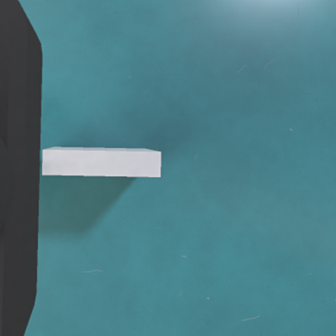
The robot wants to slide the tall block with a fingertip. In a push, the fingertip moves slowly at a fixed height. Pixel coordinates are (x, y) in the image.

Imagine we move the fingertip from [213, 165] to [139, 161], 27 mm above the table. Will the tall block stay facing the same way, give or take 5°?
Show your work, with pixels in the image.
In the image, it goes mostly left.
The center of mass is at [100, 160].
The push's line passes through the center of mass.
Pushing left, through the center of mass, slides it with almost no turn.
Answer: Yes
